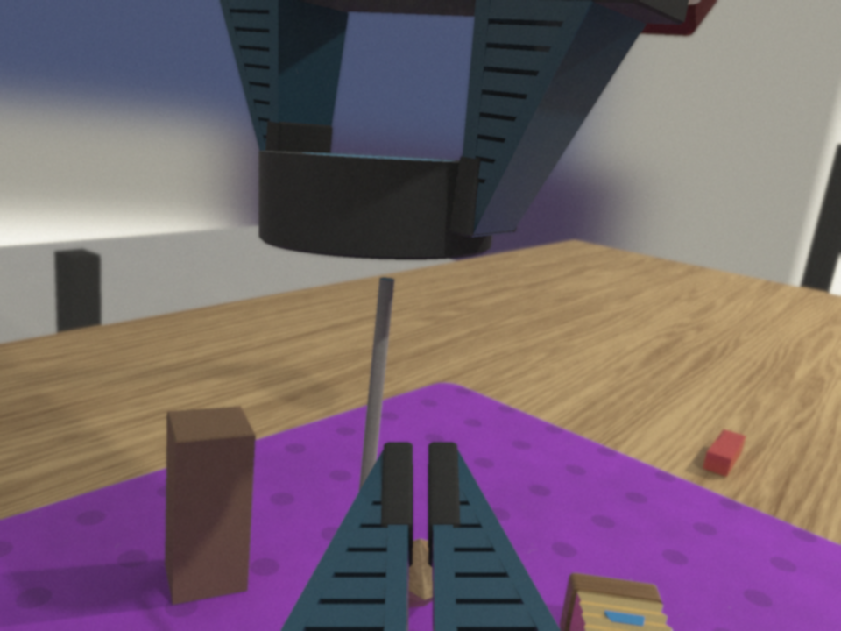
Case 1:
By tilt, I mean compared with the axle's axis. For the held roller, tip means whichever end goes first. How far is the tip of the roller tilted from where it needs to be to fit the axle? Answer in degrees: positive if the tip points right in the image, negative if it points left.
+3°

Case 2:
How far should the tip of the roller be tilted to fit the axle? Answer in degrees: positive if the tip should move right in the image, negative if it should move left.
-3°

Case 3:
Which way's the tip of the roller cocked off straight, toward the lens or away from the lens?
Toward

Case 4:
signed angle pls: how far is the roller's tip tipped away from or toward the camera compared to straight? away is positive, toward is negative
-3°

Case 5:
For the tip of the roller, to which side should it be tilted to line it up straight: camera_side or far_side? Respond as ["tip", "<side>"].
["tip", "far_side"]

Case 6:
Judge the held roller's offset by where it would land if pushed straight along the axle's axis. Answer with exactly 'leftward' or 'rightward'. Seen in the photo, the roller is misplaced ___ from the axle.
leftward

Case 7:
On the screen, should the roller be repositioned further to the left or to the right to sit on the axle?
It should be repositioned further to the right.

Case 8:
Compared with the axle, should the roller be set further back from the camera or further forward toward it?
Further forward

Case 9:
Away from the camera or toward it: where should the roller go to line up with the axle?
Toward it

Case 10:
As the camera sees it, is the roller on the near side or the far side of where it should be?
the far side
